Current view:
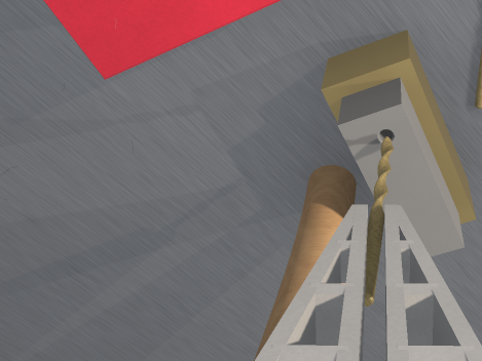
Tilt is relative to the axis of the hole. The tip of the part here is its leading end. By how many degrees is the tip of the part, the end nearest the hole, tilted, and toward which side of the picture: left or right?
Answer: 5° to the right

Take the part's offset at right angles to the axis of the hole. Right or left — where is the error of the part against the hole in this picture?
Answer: Right
